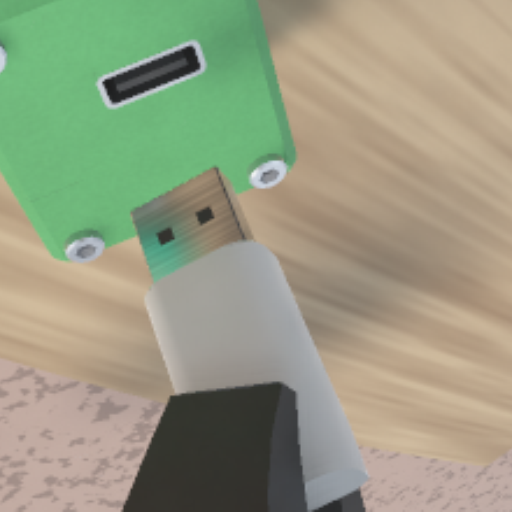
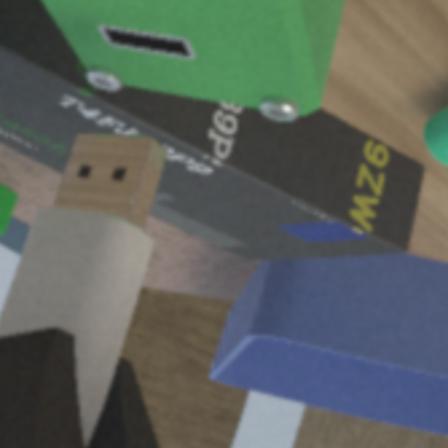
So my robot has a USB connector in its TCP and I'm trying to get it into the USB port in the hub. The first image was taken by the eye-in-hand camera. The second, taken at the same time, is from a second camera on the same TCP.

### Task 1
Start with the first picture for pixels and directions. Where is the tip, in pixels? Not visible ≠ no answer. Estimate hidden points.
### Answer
(179, 195)

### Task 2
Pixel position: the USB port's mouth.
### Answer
(152, 74)

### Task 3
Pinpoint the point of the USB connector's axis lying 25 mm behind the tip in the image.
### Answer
(247, 374)

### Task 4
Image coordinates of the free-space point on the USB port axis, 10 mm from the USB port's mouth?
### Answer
(176, 129)

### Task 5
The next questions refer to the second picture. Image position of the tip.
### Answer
(122, 141)

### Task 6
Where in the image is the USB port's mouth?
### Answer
(146, 42)

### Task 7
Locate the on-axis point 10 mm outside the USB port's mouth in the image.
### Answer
(125, 104)

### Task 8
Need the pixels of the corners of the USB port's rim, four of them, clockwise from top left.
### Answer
(102, 27), (184, 40), (191, 56), (111, 43)

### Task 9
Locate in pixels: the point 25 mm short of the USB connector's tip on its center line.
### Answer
(64, 318)

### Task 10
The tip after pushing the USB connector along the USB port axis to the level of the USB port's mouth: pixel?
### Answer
(159, 33)

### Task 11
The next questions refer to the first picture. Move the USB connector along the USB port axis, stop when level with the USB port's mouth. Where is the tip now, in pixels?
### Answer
(138, 100)

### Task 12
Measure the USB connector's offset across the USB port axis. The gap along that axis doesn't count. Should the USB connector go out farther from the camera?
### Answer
No

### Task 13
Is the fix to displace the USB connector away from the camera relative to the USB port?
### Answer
No

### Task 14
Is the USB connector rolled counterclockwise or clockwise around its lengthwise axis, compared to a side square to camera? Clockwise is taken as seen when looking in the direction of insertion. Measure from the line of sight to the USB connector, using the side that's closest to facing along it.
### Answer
Counterclockwise

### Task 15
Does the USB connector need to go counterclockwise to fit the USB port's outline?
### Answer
No

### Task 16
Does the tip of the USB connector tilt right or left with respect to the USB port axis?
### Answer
Right

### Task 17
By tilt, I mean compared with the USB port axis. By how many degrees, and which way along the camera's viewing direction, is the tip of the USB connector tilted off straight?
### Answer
3° toward the camera

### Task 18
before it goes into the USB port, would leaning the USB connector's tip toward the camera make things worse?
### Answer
yes

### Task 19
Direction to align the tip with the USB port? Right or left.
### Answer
Right

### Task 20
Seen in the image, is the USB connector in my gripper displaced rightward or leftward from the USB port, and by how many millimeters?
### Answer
Leftward, 2.9 mm
